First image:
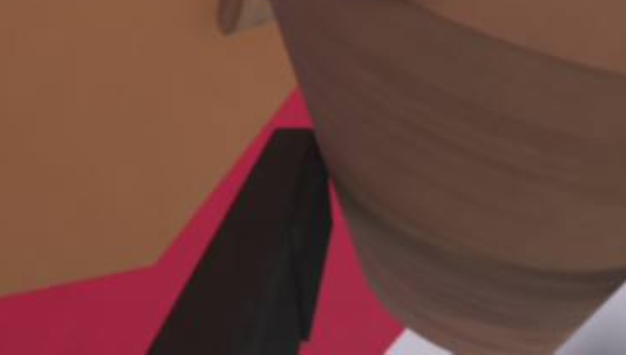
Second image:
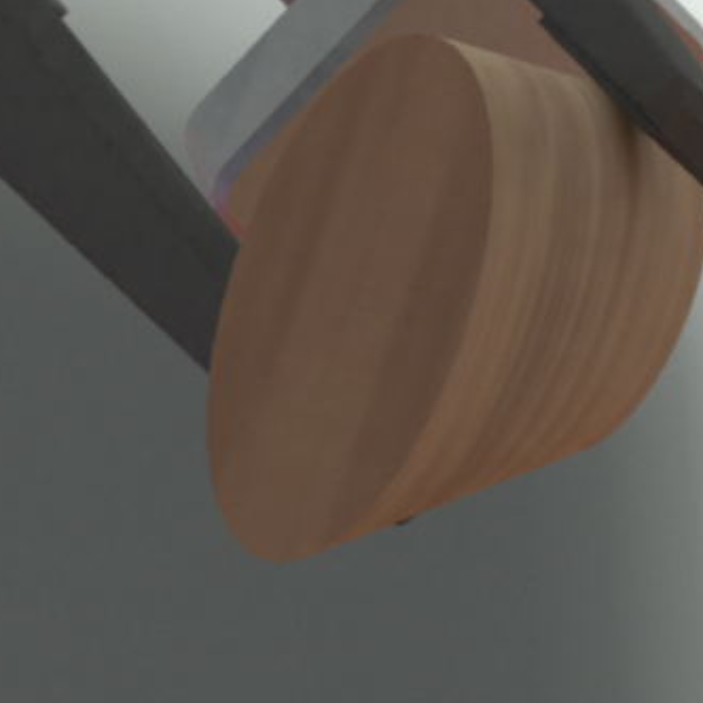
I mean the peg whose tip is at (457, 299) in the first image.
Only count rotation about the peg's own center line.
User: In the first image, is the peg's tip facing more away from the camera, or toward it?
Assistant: Away
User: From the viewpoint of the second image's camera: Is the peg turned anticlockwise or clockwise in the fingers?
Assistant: Anticlockwise
